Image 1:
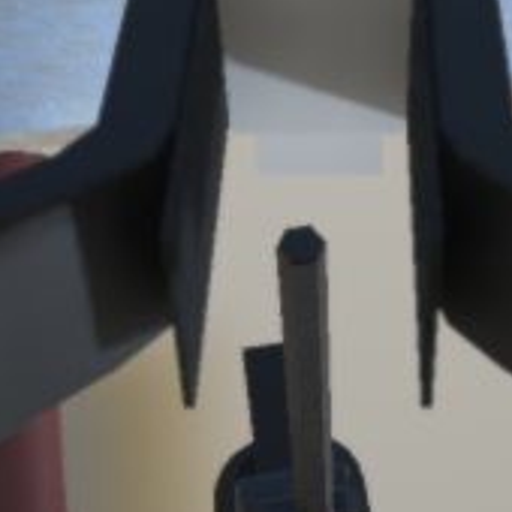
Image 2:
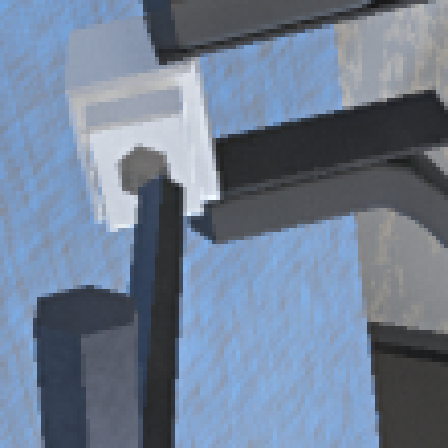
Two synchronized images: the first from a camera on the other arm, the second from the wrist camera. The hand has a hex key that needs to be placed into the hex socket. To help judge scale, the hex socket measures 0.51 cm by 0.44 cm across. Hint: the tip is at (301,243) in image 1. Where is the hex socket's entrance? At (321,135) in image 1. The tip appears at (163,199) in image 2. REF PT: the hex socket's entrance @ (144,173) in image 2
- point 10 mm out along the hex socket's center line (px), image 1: (323,215)
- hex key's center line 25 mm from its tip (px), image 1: (308,390)
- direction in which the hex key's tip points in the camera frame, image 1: [0.00, -0.71, -0.70]
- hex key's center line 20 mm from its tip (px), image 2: (154,310)
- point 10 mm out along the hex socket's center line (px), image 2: (144,219)
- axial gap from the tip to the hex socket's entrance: 11.2 mm
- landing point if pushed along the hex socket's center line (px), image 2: (160,148)
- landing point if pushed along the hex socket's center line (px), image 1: (297,153)
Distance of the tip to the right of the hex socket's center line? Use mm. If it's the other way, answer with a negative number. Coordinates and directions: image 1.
-1.9
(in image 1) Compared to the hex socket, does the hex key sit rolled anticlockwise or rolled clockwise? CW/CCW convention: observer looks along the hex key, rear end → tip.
clockwise
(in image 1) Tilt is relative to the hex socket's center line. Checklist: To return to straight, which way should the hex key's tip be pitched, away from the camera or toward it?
The tip should be pitched 3° away from the camera.
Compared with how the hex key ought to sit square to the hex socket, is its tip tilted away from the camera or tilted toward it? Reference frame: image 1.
Toward it
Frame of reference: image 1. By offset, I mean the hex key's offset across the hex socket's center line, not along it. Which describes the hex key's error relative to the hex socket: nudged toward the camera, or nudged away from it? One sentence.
It's nudged toward the camera.
